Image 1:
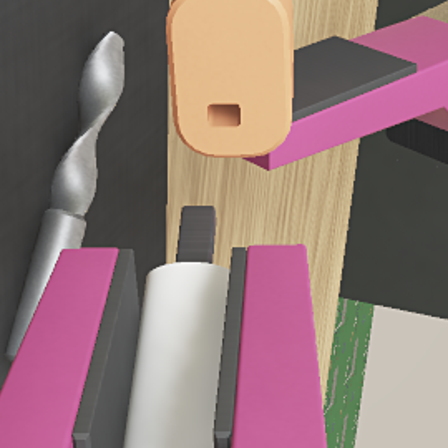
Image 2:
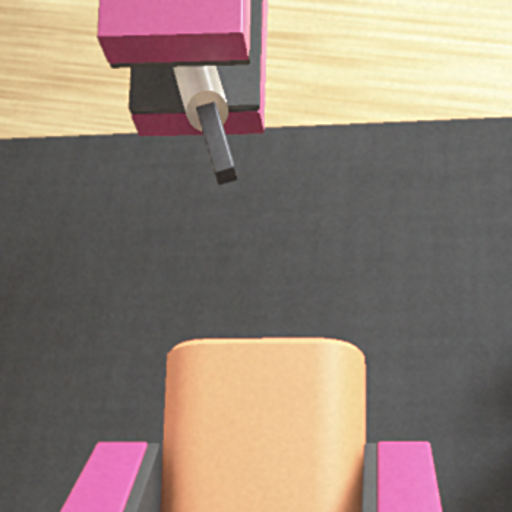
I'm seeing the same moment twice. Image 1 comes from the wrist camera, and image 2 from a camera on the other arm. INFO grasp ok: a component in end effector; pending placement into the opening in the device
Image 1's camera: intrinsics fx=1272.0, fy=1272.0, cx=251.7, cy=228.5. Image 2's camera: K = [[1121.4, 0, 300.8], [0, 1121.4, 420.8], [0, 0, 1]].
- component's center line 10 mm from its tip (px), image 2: [208, 115]
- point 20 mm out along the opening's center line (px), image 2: [229, 219]
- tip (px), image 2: [226, 176]
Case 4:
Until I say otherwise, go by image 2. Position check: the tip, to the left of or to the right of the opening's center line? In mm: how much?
0.6 mm left
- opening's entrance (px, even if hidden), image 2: [224, 359]
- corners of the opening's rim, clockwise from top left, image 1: [206, 104], [240, 103], [241, 126], [208, 127]
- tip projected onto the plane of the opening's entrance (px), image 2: [219, 363]
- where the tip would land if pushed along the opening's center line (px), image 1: [213, 121]
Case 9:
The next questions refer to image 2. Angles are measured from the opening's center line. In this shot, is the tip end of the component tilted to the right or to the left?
It's tilted to the right.
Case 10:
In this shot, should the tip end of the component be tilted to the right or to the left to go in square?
It should be tilted to the left.
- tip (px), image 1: [199, 214]
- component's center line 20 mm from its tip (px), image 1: [185, 343]
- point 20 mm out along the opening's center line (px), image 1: [215, 180]
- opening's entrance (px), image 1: [224, 115]
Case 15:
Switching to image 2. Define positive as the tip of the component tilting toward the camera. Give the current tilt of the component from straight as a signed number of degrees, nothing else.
4
